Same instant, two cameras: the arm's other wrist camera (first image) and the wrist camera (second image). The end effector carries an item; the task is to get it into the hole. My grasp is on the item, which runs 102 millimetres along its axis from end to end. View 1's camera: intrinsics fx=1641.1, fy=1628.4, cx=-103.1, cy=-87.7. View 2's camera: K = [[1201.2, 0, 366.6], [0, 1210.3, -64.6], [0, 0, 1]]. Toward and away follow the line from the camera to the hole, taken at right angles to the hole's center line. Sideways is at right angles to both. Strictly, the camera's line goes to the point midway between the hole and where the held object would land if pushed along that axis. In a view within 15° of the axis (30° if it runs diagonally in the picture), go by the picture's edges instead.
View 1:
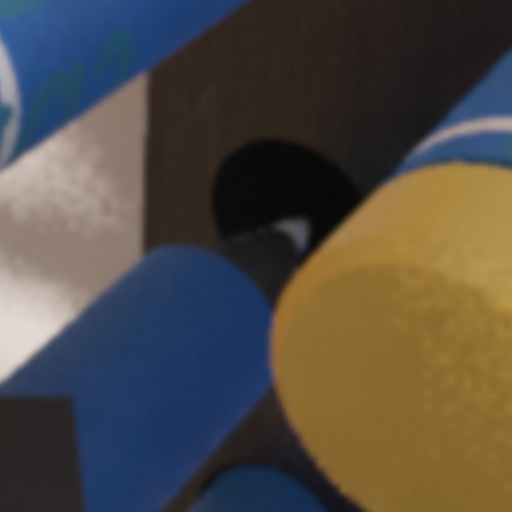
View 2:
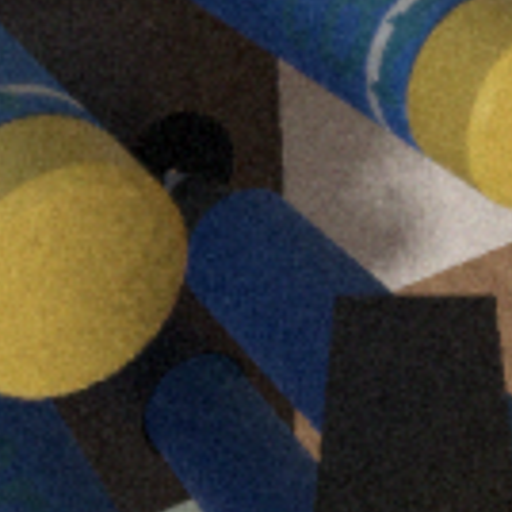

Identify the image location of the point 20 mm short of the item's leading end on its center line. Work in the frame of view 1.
[211, 315]

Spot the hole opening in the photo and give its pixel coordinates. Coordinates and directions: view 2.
[177, 171]

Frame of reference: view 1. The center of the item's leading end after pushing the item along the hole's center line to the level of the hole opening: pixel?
[304, 223]

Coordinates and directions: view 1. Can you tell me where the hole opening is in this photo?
[289, 219]

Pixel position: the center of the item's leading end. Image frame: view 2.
[169, 176]

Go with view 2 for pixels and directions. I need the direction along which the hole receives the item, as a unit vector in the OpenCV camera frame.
[-0.55, -0.24, 0.80]

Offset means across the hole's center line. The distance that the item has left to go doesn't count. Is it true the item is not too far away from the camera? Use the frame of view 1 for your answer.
Yes

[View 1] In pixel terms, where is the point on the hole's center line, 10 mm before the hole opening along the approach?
[246, 261]

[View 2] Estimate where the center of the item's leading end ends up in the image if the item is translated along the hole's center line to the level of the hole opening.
[167, 174]

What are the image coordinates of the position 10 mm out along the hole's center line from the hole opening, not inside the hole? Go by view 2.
[208, 201]

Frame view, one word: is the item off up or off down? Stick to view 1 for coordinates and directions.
down

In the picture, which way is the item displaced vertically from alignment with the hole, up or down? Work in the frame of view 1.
Down

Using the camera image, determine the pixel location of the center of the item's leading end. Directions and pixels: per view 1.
[301, 225]

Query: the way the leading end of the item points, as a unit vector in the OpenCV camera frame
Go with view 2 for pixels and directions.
[-0.55, -0.24, 0.80]
